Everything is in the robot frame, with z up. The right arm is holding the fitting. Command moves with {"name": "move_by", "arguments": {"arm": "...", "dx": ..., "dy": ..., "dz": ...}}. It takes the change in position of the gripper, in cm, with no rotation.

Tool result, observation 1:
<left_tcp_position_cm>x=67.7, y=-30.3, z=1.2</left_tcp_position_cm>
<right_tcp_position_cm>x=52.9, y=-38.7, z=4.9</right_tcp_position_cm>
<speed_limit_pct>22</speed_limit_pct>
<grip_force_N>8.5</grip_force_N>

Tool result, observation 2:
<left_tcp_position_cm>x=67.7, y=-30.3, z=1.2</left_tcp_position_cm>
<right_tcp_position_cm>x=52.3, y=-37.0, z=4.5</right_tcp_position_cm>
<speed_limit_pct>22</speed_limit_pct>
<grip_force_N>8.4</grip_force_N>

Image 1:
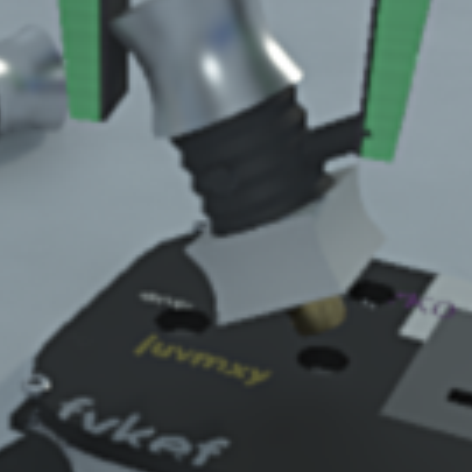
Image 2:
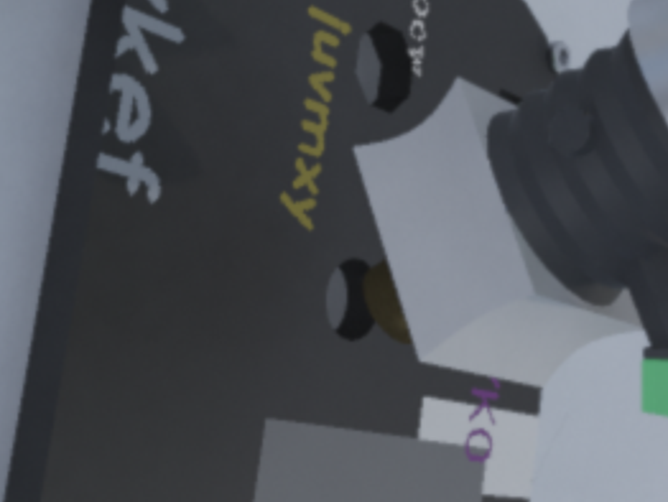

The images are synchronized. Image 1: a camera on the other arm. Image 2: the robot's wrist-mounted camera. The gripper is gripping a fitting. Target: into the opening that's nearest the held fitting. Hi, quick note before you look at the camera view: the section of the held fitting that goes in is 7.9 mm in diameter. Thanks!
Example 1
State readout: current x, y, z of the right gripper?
x=52.3, y=-37.0, z=4.5
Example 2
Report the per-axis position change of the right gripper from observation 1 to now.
x=-0.6, y=1.7, z=-0.4
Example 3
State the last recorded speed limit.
22%
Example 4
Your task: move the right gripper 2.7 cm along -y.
{"name": "move_by", "arguments": {"arm": "right", "dx": 0.0, "dy": -2.7, "dz": 0.0}}
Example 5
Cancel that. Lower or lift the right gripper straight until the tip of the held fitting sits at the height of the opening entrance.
{"name": "move_by", "arguments": {"arm": "right", "dx": 0.0, "dy": 0.0, "dz": -1.0}}
